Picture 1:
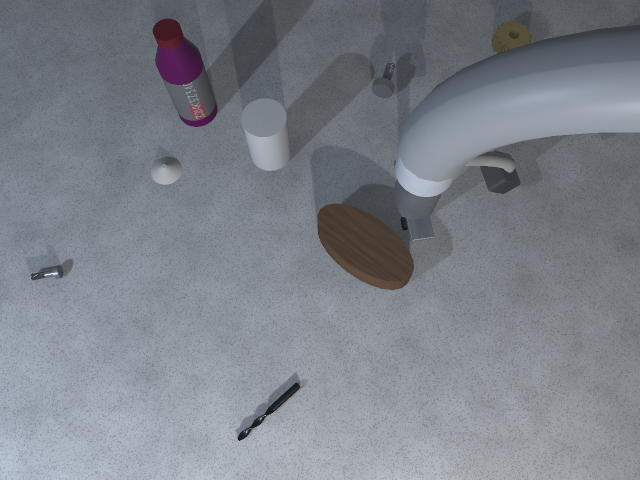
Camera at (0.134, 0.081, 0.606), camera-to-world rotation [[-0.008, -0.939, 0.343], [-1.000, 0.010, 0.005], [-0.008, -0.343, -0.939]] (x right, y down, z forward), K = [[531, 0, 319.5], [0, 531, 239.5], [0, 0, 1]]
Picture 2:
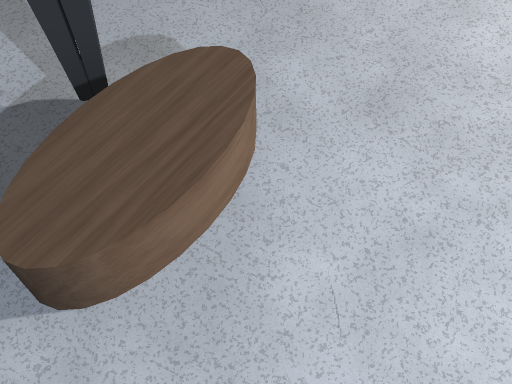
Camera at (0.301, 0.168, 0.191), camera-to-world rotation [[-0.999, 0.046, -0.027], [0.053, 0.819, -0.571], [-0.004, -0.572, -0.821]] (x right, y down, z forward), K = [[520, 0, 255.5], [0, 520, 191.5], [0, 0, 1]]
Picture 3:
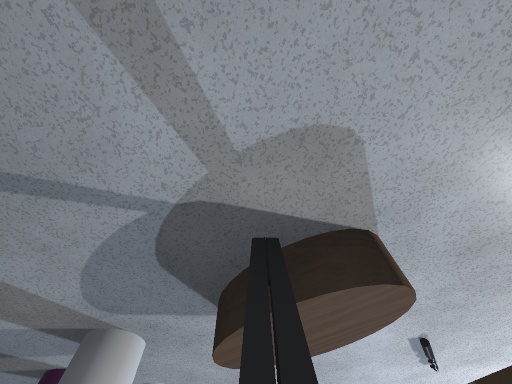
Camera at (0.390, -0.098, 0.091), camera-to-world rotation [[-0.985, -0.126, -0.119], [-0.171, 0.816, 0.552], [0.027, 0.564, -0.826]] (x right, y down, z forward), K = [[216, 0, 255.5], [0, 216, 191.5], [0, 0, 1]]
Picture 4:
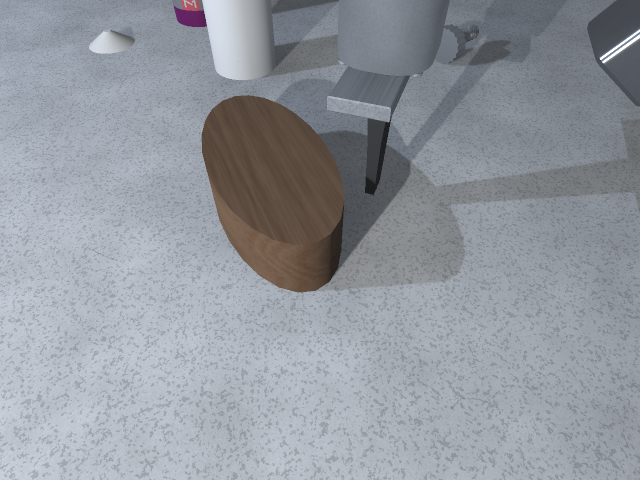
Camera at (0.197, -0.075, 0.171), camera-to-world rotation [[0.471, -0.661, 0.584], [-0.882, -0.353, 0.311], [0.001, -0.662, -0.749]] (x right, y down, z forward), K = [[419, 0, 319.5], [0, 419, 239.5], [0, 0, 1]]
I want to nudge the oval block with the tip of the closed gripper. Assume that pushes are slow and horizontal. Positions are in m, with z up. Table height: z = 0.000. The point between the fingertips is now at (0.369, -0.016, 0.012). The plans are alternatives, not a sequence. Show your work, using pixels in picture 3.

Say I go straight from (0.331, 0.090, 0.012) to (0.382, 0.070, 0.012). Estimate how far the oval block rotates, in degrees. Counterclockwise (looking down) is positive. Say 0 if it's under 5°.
Center of mass: (294, 304)
Path: (285, 336) to (225, 320)
Looking along the push, its line passes 0.050 m left of the center of mass.
Pushing on the left turns it clockwise.
Answer: -22

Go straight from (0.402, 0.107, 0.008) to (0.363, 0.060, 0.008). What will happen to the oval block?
Center of mass: (294, 304)
Path: (197, 335) to (253, 309)
The line of the push goes through the center of mass.
That leaves almost no lever to turn it.
Answer: It slides along with almost no turn.
